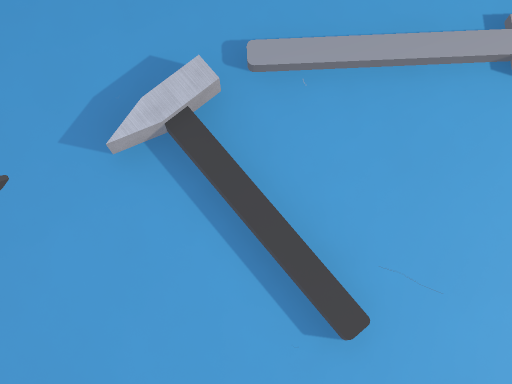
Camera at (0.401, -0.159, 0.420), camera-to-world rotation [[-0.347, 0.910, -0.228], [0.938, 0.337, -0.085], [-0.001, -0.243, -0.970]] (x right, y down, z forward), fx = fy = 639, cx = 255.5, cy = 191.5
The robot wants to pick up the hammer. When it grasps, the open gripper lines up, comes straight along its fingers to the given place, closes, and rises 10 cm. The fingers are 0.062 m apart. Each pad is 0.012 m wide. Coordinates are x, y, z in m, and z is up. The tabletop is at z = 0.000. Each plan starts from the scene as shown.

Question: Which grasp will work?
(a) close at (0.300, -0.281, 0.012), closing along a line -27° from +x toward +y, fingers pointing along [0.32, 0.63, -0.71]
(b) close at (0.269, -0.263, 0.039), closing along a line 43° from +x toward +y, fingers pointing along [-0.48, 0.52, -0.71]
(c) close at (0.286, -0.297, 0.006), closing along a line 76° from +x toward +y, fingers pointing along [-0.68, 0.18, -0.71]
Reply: (c)

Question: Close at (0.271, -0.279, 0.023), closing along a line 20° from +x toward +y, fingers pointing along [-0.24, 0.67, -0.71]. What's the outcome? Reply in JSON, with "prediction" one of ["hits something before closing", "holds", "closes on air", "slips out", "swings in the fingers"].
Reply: {"prediction": "slips out"}
